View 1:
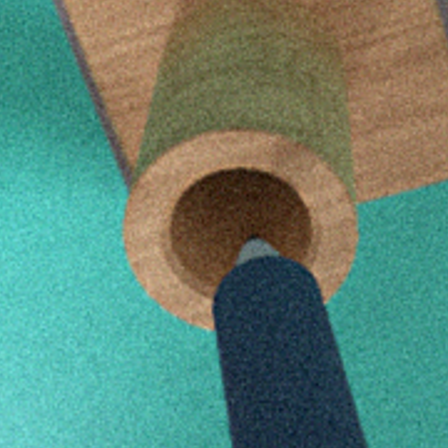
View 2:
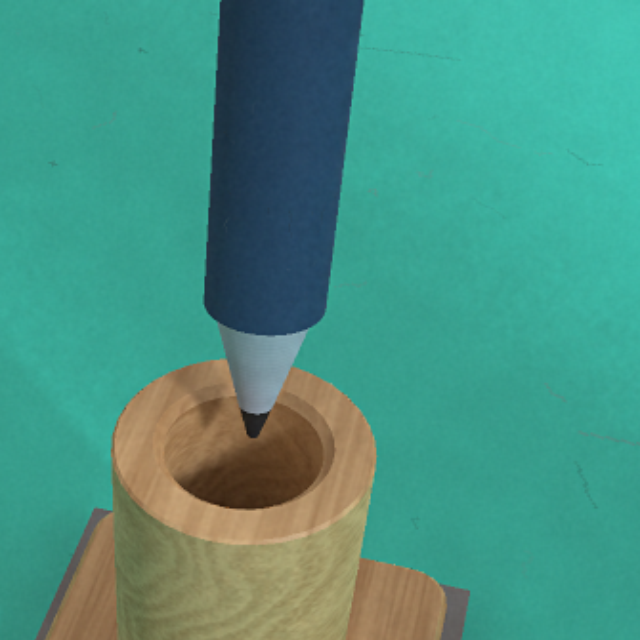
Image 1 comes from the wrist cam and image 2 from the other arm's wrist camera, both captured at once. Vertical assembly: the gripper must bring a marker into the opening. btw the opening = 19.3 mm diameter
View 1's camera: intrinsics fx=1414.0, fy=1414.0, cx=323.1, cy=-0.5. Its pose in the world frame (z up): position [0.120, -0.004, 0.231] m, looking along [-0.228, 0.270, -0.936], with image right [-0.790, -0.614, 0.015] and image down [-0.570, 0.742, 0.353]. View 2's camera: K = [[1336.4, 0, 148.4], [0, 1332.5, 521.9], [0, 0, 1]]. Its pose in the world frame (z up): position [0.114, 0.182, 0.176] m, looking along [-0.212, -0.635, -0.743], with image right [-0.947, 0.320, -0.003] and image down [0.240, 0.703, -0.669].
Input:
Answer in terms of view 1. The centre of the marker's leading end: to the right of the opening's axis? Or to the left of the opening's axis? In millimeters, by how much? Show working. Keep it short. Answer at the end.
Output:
Leading end at (252, 238), opening at (240, 235)
Gap along the axis ≈ 0.2 mm
Pushed straight in, it lands at (252, 237)
Its miss has a component of 12.2 px to the right
Scale that way ≈ 7.45 px/mm
Offset = 12.2 / 7.45 = 1.6 mm
Answer: right, 1.6 mm
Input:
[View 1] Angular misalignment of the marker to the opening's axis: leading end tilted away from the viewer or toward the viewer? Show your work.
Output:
If it were straight, the marker would be seen about 30° from end-on
It's seen about 27° from end-on
Its back end leans 30 - 27 = 3° toward the viewer, so its leading end points away from the viewer
Answer: away
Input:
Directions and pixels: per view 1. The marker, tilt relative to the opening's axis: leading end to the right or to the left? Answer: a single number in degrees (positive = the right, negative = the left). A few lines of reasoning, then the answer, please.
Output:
Leading end at (252, 238)
30 mm back along its center line: (279, 357)
If it were straight, that would be at (244, 372)
The difference has a component of 33.6 px to the right
At about 8.75 px/mm, that's 33.6 / 8.75 = 3.8 mm
Its back end leans asin(3.8 / 30) = 7° that way, so its leading end points to the left
Answer: -7
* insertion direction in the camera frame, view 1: [-0.02, -0.35, 0.94]
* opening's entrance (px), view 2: (243, 443)
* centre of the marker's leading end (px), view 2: (252, 434)
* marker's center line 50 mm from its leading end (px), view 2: (290, 13)
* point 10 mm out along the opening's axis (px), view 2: (247, 380)
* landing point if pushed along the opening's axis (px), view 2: (252, 436)
